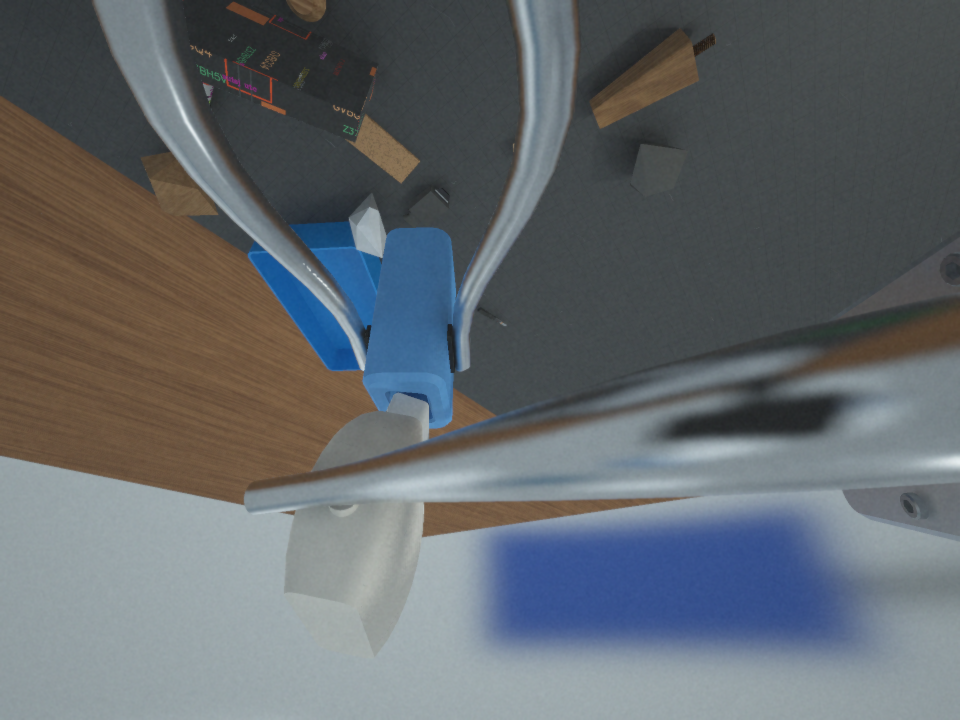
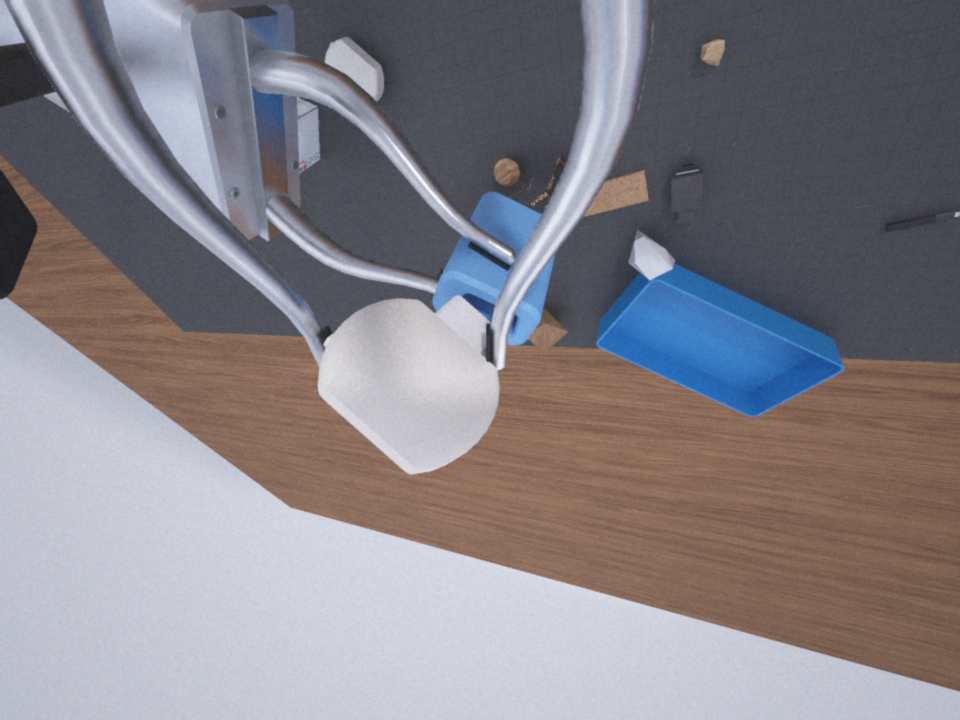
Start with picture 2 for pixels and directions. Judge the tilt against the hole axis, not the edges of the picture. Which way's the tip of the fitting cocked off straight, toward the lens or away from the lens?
Toward
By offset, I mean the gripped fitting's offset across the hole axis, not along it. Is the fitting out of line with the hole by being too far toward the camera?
Yes
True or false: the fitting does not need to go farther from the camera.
False
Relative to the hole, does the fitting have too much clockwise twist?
Yes.
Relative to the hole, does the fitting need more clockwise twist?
No.
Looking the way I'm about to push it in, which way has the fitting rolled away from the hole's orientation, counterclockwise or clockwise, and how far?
Clockwise, 4°.
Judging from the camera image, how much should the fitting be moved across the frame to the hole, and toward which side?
3.8 mm toward the right
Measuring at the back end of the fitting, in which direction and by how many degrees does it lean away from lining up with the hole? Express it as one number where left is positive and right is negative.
+20°
